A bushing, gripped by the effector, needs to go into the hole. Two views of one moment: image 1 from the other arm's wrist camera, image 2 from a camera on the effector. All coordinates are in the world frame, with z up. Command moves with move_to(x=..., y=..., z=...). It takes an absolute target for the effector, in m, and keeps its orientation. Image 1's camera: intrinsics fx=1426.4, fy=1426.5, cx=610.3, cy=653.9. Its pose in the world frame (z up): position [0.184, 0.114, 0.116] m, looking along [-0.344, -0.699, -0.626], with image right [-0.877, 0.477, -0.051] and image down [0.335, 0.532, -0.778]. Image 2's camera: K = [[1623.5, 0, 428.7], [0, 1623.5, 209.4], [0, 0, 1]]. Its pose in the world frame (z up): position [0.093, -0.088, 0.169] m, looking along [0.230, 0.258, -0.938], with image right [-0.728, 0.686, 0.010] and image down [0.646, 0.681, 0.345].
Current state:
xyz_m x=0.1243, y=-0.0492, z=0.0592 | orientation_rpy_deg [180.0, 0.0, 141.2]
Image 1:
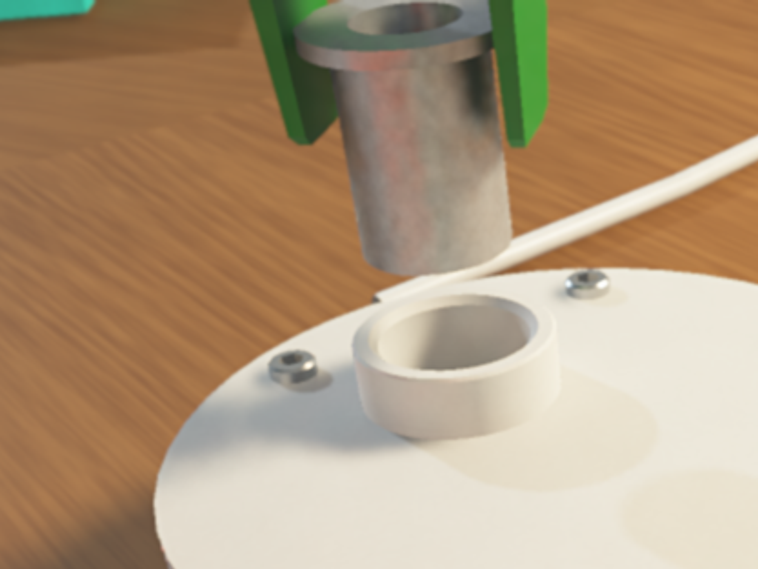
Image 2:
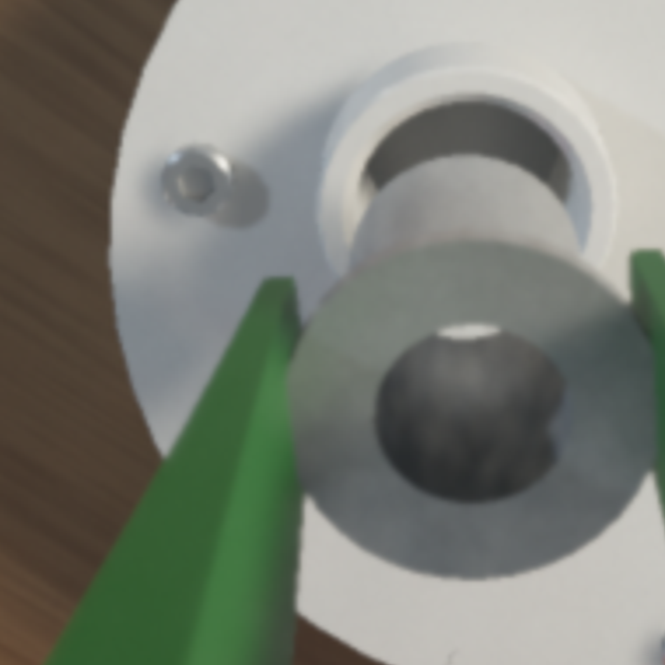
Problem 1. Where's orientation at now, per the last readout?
[180.0, 0.0, 141.2]

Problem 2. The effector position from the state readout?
x=0.1243, y=-0.0492, z=0.0592

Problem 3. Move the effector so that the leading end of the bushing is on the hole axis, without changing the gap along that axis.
move_to(x=0.1238, y=-0.0489, z=0.0592)
